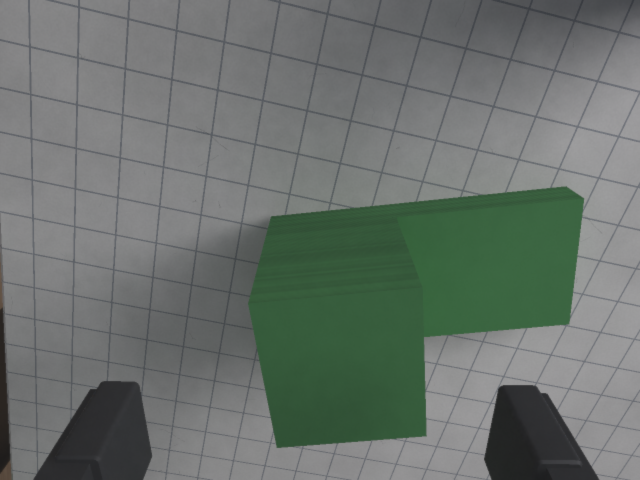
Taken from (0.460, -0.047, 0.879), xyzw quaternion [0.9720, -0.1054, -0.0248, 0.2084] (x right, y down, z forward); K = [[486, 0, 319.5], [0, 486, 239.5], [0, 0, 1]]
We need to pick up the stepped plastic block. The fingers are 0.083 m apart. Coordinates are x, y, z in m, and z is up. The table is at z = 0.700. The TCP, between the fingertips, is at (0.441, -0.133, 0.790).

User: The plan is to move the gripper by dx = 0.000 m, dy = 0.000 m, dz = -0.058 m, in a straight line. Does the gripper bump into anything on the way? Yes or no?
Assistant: No

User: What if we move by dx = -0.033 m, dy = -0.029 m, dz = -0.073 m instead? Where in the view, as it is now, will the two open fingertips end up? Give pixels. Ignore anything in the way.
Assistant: (153, 352) and (356, 354)

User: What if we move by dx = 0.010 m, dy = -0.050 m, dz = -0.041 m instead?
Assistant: (260, 435) and (493, 437)
